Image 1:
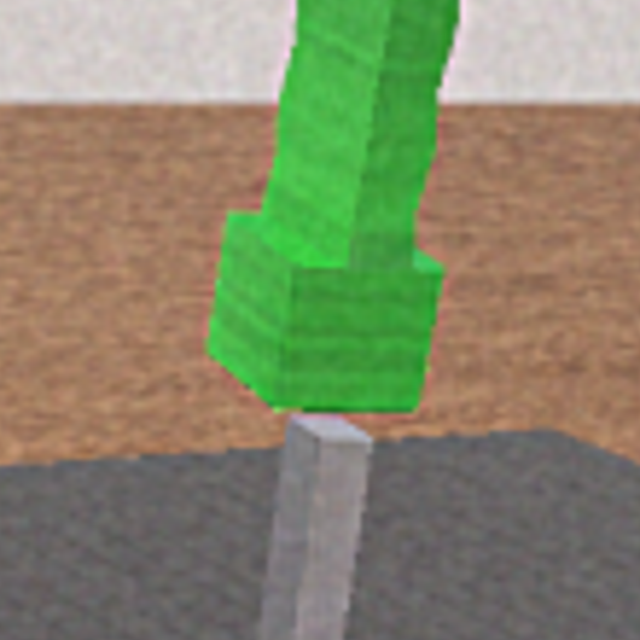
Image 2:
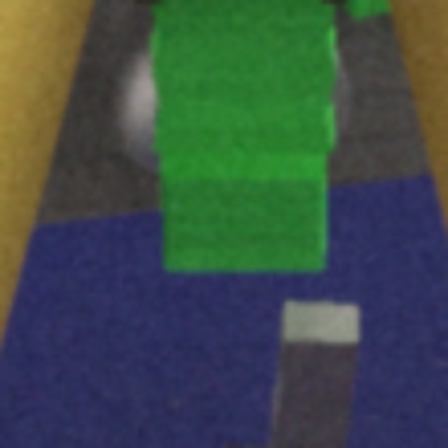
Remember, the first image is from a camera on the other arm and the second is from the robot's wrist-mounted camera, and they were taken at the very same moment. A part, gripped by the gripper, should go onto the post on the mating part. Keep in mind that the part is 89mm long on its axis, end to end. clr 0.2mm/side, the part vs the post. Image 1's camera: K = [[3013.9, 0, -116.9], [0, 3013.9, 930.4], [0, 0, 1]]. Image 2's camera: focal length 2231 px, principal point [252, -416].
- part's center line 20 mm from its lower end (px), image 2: [243, 53]
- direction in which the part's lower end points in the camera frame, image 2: [0.00, 0.89, 0.46]
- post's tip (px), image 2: [321, 322]

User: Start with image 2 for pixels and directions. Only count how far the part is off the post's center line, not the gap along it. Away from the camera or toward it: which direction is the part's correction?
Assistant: Toward the camera.
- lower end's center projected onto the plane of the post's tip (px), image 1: [300, 452]
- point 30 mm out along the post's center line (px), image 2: [351, 62]

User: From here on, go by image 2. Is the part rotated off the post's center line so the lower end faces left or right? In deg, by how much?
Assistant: right, 4.0°

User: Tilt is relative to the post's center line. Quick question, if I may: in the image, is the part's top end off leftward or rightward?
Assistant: It is off 4.0° leftward.
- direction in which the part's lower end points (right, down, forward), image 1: [-0.10, 0.88, 0.46]
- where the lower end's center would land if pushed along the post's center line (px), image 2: [239, 269]
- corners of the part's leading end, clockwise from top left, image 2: [167, 177], [321, 177], [324, 273], [162, 273]
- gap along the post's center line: 5.6 mm

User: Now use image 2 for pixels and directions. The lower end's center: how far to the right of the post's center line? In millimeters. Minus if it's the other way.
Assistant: -8.0
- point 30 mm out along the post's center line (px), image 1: [384, 43]
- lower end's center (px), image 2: [244, 224]
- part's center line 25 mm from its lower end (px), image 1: [367, 52]
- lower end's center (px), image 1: [310, 382]
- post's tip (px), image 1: [330, 427]
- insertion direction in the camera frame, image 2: [-0.07, 0.89, 0.46]
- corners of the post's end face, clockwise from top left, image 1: [288, 416], [338, 416], [373, 438], [322, 438]
